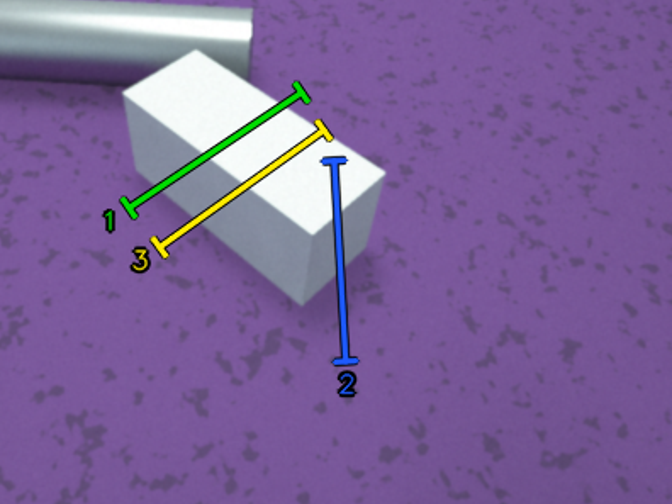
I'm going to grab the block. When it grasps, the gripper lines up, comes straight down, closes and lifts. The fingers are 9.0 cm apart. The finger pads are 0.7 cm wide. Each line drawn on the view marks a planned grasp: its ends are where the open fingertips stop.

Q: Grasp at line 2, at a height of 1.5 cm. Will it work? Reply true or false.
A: false
